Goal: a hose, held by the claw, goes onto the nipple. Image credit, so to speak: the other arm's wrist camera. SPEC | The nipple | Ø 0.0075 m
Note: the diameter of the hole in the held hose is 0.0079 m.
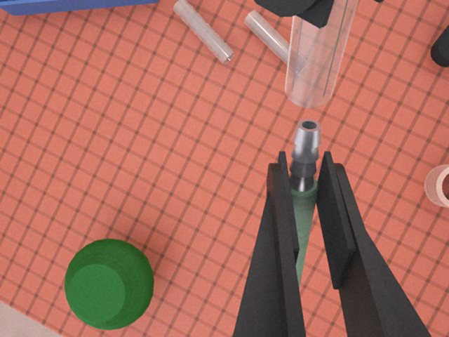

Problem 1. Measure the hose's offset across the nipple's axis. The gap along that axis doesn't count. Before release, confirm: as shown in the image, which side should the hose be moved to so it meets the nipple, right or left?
Right
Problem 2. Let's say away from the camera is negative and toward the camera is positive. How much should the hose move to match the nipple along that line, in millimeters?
+1.4 mm
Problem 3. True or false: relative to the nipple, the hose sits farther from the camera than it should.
True
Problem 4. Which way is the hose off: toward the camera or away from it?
Away from the camera, 1.4 mm.
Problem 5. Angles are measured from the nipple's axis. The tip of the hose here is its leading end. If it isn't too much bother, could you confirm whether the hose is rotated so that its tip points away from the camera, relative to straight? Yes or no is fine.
Yes
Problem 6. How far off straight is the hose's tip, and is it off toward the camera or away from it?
22°, away from the camera
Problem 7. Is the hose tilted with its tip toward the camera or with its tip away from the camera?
It's tilted 22° with its tip away from the camera.
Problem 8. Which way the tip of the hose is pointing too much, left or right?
It points too much to the left.
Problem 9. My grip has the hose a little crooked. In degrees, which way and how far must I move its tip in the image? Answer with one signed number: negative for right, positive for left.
-2°
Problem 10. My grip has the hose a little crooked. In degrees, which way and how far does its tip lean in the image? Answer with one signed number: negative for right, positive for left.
2°
